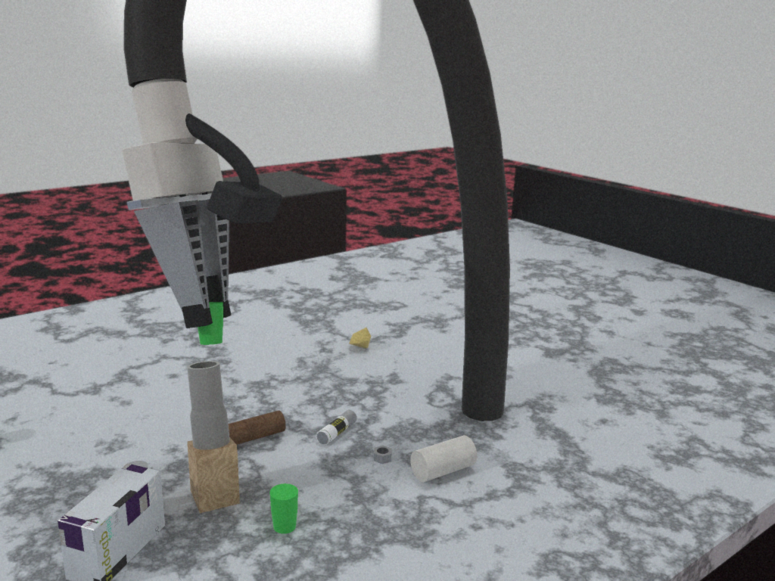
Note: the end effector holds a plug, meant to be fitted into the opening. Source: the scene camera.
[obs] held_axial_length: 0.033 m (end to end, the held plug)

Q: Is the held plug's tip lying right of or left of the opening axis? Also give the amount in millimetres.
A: 8 mm right
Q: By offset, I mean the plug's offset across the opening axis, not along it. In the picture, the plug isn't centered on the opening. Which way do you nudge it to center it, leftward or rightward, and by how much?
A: Leftward, 8 mm
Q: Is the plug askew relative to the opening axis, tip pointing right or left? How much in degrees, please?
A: 3° left
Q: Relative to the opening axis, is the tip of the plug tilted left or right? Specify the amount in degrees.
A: 3° left
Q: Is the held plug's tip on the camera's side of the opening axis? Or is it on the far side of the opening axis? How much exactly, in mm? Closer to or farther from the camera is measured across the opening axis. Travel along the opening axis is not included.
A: Hard to tell from this view: probably between 5 mm to the camera's side and 10 mm to the far side. A closer look or another angle would help.
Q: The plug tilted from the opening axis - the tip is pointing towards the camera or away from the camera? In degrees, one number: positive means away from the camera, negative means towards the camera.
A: -5
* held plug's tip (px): (211, 343)
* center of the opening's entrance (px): (203, 365)
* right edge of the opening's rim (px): (216, 363)
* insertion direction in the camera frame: [0.06, 0.99, 0.16]
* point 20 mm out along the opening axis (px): (200, 340)
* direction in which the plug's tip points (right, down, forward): [0.04, 1.00, 0.06]
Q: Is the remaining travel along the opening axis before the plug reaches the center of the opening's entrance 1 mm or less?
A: no
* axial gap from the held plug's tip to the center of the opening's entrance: 15 mm
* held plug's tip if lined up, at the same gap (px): (201, 346)
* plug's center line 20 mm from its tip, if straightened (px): (208, 319)
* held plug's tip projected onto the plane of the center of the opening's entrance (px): (213, 361)
